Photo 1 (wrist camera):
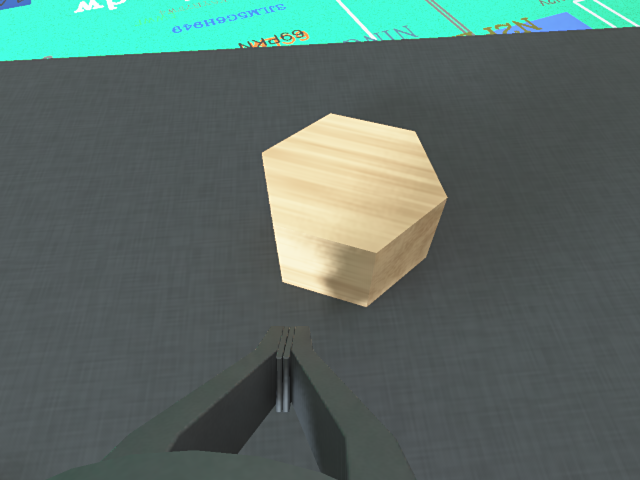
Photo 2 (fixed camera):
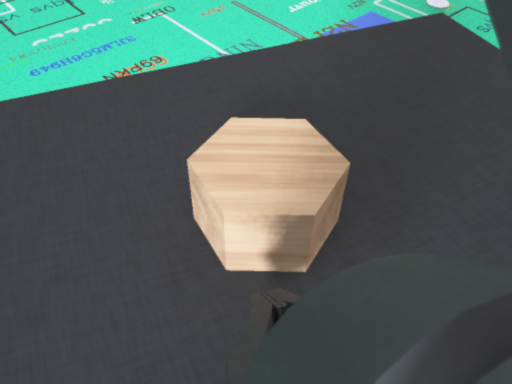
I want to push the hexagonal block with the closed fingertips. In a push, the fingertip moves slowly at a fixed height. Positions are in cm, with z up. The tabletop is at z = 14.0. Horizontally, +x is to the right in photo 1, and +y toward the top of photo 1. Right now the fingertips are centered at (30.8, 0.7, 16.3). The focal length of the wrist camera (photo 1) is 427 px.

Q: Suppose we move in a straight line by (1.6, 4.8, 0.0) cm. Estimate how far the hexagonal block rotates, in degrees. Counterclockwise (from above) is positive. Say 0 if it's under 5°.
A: 0

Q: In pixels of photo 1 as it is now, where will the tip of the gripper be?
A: (335, 230)

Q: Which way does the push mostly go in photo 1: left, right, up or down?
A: up
